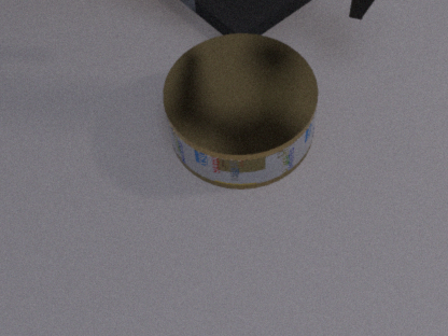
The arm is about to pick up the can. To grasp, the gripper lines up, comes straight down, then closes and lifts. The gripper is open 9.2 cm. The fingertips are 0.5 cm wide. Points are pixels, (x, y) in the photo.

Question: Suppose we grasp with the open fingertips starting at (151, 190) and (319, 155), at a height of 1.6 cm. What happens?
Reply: A finger catches its edge, and pushes it aside.
